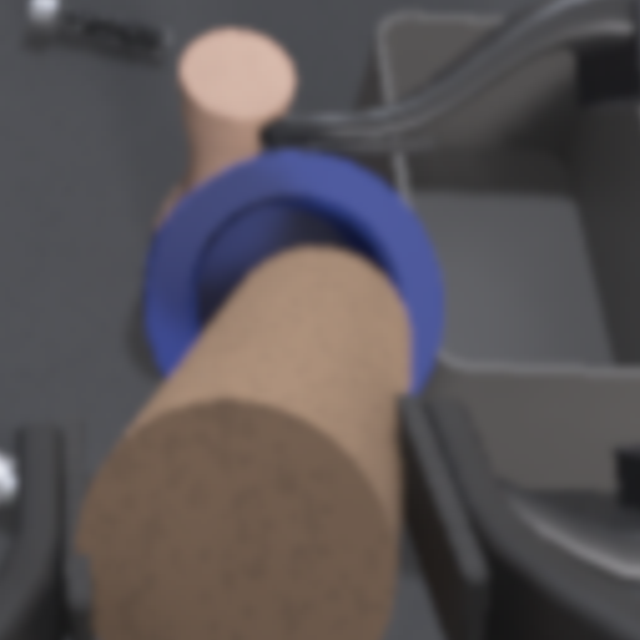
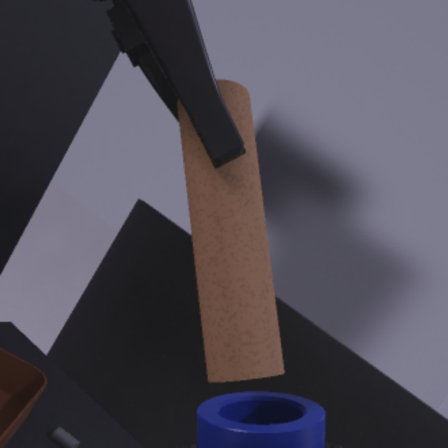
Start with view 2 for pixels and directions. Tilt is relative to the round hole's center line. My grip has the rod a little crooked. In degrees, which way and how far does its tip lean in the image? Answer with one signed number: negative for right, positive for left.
-7°
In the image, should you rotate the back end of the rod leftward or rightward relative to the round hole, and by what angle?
Rightward, 7°
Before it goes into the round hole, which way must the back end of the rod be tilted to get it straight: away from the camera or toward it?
The back end must be tilted 10° toward the camera.
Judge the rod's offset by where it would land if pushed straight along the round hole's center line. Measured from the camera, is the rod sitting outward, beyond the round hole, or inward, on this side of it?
Inward
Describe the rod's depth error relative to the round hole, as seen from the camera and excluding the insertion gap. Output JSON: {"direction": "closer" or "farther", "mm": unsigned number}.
{"direction": "closer", "mm": 2}
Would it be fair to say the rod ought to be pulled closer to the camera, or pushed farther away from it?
pushed
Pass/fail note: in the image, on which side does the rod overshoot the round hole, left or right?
Left
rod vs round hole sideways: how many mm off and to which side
5 mm, left
